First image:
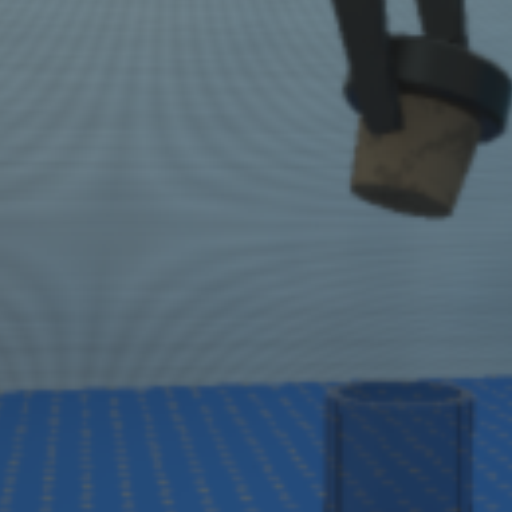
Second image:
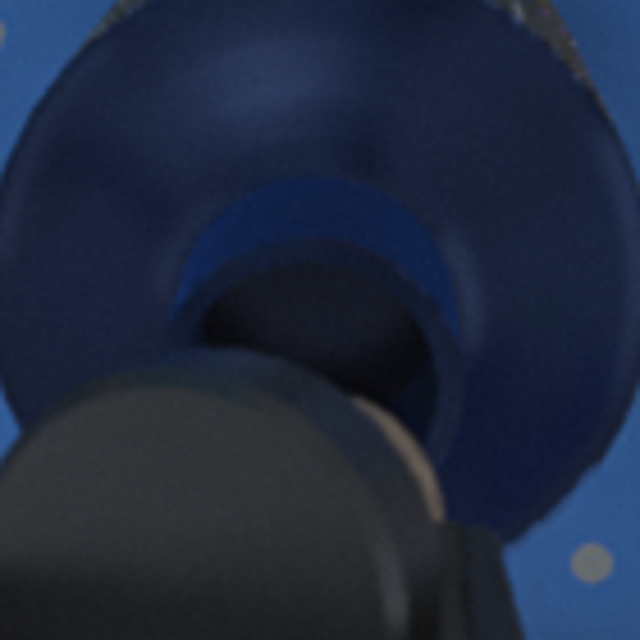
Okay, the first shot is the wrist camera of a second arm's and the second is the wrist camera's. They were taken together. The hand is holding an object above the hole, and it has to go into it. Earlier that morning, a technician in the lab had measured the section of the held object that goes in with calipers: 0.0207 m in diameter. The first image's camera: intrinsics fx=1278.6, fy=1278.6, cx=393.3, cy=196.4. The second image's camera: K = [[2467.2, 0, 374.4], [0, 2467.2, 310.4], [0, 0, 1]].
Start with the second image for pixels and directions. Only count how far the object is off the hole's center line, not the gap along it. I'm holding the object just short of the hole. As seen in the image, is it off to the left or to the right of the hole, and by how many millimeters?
To the right, 1.8 mm

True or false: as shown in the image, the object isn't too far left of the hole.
True

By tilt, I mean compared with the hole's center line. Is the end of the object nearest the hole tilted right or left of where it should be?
right

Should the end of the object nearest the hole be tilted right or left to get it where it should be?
left

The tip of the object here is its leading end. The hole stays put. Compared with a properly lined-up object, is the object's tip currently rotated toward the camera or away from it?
The tip is rotated 4° away from the camera.

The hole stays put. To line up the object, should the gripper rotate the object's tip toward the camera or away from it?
Rotate the tip 4° toward the camera.

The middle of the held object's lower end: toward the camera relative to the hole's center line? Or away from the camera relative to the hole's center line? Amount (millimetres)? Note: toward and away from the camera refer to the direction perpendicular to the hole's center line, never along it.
toward, 0.7 mm

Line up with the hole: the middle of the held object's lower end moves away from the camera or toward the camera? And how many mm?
away, 0.7 mm
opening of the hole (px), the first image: (399, 392)
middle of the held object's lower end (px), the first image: (400, 201)
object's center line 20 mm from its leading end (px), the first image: (428, 91)
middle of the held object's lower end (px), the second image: (321, 516)
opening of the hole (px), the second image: (309, 389)
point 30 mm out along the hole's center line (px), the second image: (296, 510)
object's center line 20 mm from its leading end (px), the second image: (205, 589)
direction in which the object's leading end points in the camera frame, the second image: [0.34, -0.15, 0.93]
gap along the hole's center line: 32.7 mm
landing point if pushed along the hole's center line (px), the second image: (331, 382)
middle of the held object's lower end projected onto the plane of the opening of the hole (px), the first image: (398, 394)
